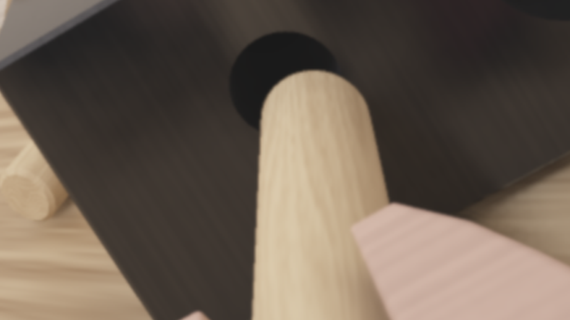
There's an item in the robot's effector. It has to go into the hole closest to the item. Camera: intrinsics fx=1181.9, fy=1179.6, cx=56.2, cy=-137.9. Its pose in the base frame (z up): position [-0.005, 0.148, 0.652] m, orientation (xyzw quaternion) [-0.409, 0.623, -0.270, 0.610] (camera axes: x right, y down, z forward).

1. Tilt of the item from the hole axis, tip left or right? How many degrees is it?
5 deg right

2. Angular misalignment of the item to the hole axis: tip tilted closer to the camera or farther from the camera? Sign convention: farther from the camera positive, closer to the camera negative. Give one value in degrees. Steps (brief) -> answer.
If it were straight, the item would be seen about 24° from end-on
It's seen about 19° from end-on
Its back end leans 24 - 19 = 5° closer to the camera, so its tip points farther from the camera
Answer: 5

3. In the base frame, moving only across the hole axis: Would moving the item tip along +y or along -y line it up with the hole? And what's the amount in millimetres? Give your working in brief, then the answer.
Move right ≈ -2.6 mm, along [0.00, -0.97, -0.23]
Move farther from the camera ≈ -4.2 mm, along [0.00, 0.23, -0.97]
y: -2.6 × -0.97 + -4.2 × 0.23 = 1.6 mm
Answer: 1.6 mm +y

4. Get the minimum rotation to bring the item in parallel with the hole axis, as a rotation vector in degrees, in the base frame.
[0, -6, 4]

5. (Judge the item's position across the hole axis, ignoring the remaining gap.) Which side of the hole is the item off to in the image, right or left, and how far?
Right, 2.6 mm

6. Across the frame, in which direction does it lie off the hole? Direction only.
right

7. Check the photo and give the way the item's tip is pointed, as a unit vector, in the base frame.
[0.99, -0.06, -0.10]

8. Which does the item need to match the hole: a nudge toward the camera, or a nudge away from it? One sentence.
It needs a nudge toward the camera.

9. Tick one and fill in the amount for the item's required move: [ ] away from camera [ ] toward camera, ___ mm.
Toward camera, 4.2 mm

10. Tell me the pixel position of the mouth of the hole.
[285, 84]

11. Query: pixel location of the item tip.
[315, 119]

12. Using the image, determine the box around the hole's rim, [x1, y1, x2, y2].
[229, 31, 341, 137]

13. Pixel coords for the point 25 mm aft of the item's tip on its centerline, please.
[321, 186]

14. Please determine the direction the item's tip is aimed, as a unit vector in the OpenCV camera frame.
[0.18, -0.13, 0.97]

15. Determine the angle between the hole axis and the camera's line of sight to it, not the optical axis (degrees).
22

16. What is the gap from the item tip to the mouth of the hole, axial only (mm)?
5.6

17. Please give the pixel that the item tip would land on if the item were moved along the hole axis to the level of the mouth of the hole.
[310, 105]

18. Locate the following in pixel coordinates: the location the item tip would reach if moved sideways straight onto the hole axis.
[289, 98]
